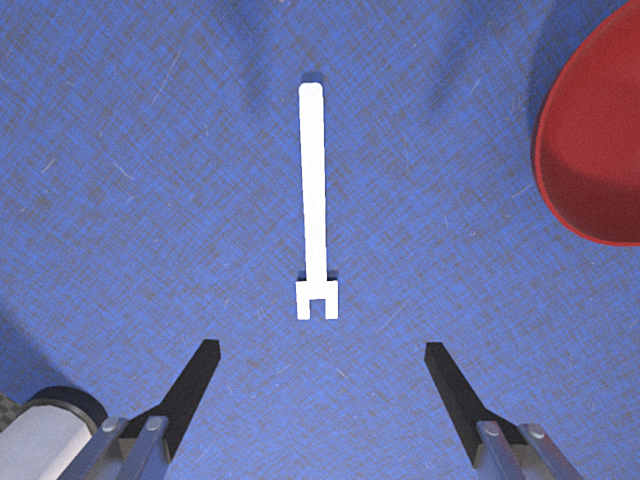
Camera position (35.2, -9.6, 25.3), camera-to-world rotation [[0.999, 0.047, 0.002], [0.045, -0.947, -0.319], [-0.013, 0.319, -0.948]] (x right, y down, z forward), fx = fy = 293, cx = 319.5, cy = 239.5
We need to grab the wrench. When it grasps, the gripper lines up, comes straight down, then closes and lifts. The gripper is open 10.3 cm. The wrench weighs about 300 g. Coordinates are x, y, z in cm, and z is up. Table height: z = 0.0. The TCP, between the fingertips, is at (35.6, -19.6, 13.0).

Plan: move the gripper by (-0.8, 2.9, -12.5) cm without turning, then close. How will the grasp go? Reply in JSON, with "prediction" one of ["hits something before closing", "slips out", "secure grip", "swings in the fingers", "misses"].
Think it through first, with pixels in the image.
Open fingertips: (257, 225) and (374, 225)
Their height above the table: 0.5 cm
Way in: clear.
The fingers overlap it by 0.5 cm from their tips.
Width at the pads: 1.6 cm
Once gripped, the pads press on it head-on.
Weight: about 300 g
Center of mass: (315, 225), 0.1 cm horizontally from the middle of where it's gripped
The pads can hold that.
Answer: {"prediction": "secure grip"}
